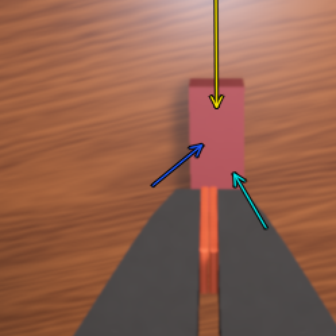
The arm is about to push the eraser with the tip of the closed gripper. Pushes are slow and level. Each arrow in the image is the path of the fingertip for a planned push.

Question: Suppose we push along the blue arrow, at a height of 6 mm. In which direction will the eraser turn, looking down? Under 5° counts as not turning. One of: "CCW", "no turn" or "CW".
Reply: no turn
